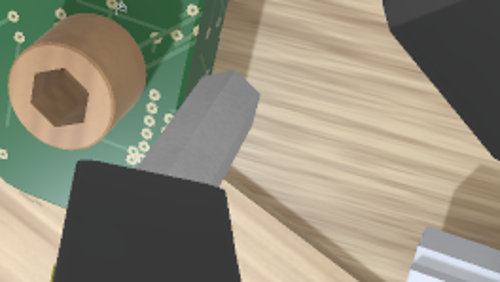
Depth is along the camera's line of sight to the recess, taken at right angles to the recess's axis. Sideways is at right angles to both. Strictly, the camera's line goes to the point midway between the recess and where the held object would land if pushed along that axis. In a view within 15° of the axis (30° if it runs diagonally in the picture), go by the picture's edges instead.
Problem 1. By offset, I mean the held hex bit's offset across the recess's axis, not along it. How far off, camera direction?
22 mm too close to the camera.

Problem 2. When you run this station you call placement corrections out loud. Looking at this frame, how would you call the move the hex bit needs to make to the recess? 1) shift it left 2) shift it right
1

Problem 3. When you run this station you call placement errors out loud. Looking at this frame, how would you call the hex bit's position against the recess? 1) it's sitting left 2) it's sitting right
2

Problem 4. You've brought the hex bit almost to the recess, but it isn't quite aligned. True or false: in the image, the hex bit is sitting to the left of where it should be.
False

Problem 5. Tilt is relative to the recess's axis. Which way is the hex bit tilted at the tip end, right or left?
Left

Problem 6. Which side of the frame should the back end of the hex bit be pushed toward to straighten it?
Left

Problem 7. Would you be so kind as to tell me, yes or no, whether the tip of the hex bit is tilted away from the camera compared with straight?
Yes

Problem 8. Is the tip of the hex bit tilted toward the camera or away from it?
away

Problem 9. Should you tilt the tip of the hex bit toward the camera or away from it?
toward
